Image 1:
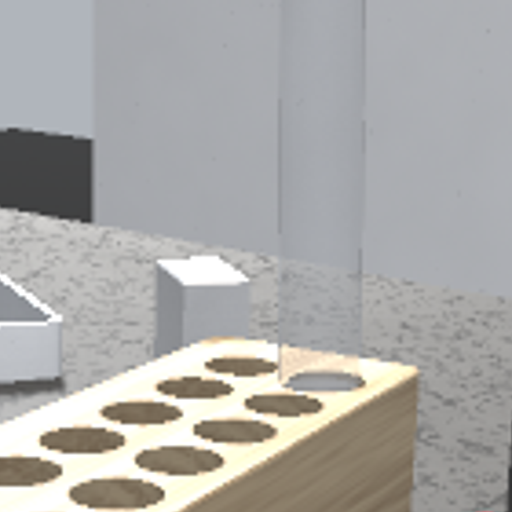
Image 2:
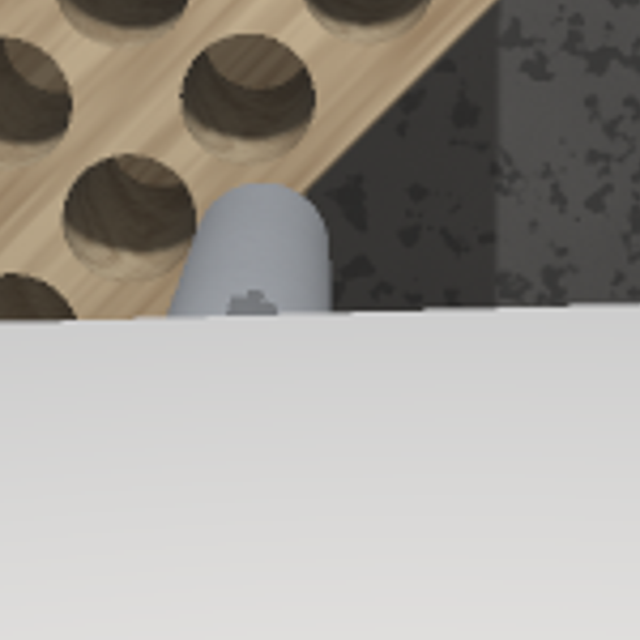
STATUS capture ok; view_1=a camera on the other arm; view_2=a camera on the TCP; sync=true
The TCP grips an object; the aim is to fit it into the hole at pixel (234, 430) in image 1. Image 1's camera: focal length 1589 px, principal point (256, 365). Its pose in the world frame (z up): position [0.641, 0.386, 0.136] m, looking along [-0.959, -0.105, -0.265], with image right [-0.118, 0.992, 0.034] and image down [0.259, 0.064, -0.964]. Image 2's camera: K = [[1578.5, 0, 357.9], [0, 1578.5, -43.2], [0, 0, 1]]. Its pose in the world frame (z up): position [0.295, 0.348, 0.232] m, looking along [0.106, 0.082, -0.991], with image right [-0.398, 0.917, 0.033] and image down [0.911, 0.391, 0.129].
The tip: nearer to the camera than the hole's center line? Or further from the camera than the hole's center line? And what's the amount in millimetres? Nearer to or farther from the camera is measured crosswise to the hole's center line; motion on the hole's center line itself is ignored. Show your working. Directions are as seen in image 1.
Image 1: tip at (319, 385), hole at (234, 430)
Image 2: tip at (261, 247), hole at (129, 219)
Let g be the gap along the axis, d the offset away from image 1's camera, and s the offset to the right in image 1
s ≈ 15.8 mm
In image 1 it looks 9.1 mm out along the axis: 0.95 g + 0.3 d - 0.01 s = 9.1
In image 2 it looks -2.1 mm out along the axis: 0.31 g - 0.95 d - 0.05 s = -2.1
Solving: g = 8.4 mm, d = 4.1 mm
Answer: further, 4.1 mm

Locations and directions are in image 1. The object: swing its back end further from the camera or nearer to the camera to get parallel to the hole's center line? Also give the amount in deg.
nearer, 5°
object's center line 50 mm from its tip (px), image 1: (322, 120)
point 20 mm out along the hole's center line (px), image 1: (237, 328)
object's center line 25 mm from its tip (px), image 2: (253, 303)
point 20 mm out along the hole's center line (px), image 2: (109, 273)
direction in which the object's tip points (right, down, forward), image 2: [-0.03, -0.04, 1.00]
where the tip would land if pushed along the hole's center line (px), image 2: (263, 226)
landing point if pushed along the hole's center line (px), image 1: (317, 427)
